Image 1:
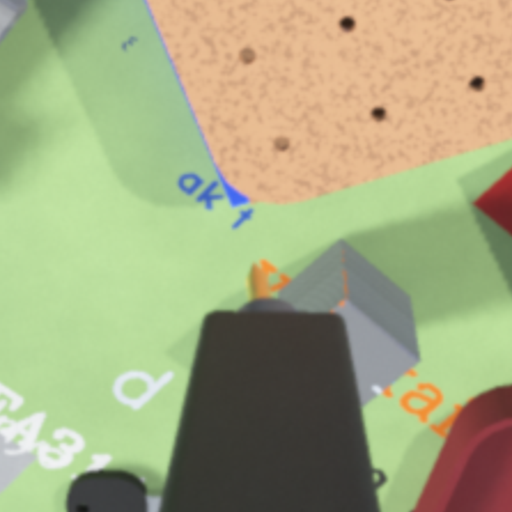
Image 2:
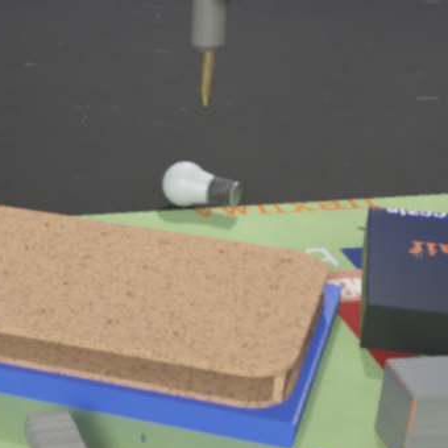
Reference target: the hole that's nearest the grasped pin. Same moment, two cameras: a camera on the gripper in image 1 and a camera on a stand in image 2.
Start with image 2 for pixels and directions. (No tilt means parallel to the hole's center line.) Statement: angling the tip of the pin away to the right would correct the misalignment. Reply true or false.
false
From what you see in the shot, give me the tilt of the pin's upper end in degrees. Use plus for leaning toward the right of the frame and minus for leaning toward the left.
-2°
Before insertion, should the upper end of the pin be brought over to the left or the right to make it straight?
right
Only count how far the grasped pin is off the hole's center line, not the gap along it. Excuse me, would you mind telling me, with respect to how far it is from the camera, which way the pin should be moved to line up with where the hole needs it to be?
Nearer the camera
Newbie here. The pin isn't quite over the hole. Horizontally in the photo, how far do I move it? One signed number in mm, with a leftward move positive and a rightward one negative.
+2.1 mm
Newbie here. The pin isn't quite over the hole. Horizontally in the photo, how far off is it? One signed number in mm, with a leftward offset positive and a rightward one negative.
-2.1 mm
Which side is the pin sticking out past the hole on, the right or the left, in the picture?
right
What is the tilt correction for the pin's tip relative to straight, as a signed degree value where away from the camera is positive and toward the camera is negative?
+9°
